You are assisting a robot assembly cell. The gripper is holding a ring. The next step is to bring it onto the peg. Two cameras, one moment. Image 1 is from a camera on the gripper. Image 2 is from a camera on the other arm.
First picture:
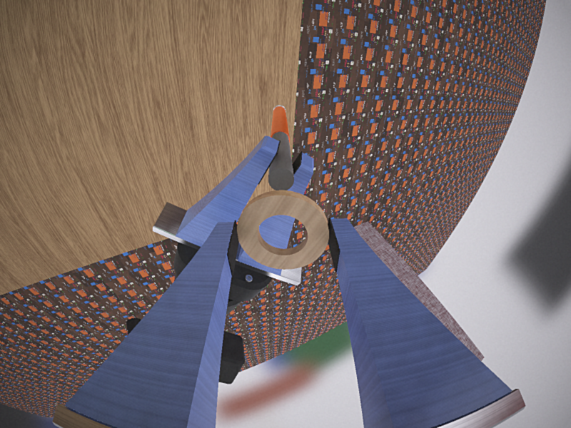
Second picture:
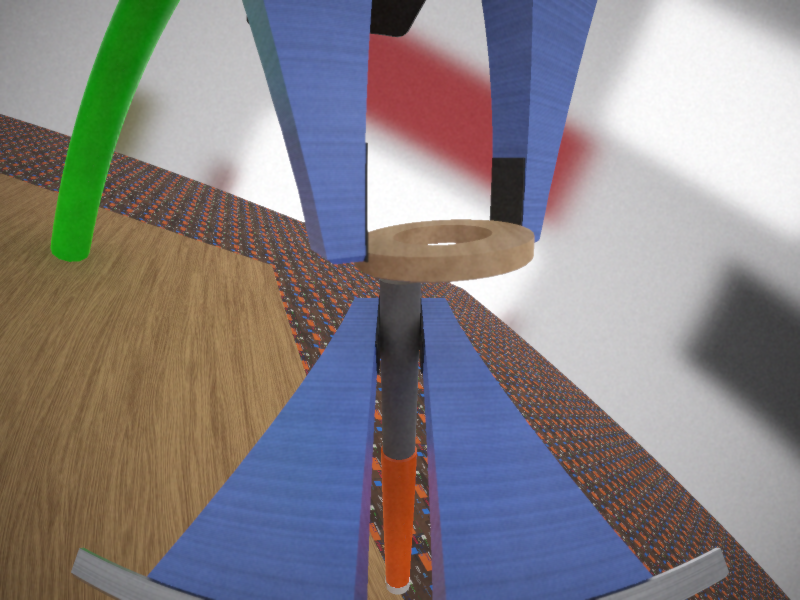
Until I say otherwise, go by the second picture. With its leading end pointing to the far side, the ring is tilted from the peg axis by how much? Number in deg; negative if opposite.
2
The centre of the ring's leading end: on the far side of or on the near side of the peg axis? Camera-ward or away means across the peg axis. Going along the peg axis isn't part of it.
near side
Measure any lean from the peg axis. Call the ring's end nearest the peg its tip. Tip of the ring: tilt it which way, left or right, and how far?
5° to the left
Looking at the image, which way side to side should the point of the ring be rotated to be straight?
Left
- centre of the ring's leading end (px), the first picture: x=283, y=230
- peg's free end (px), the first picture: x=281, y=180
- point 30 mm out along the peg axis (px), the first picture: x=282, y=221
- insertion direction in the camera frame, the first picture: [-0.03, -0.55, 0.84]
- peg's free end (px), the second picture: x=400, y=278
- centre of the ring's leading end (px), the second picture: x=443, y=254
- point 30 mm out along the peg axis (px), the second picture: x=401, y=160
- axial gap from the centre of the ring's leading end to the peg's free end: 9.9 mm
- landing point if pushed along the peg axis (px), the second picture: x=441, y=298
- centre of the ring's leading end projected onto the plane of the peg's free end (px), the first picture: x=282, y=216
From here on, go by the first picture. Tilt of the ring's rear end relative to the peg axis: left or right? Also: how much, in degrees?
left, 6°
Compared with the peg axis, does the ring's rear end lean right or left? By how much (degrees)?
left, 6°
